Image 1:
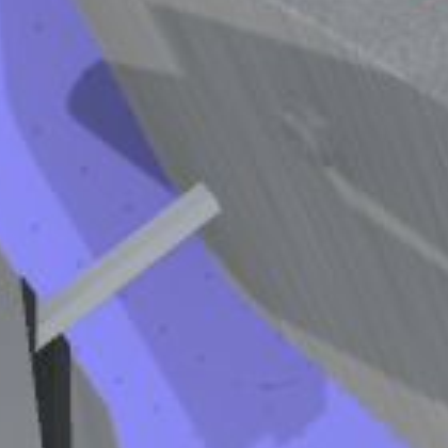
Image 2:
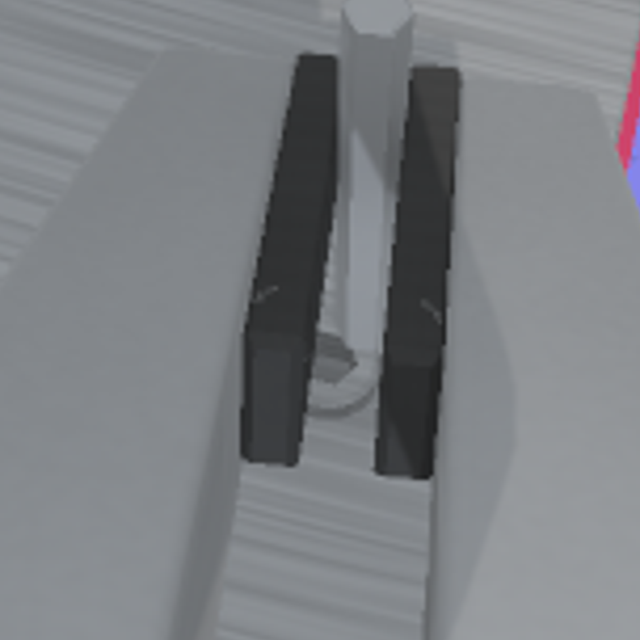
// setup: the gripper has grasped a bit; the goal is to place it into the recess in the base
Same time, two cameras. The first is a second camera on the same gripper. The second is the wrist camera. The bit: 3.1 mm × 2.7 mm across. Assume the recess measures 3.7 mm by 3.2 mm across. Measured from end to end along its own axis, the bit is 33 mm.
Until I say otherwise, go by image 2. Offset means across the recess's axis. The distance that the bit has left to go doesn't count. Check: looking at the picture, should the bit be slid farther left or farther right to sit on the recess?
Farther left
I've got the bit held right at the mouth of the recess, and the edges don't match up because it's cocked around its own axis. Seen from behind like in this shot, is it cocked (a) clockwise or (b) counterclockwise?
b
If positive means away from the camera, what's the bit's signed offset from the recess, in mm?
-2.0 mm
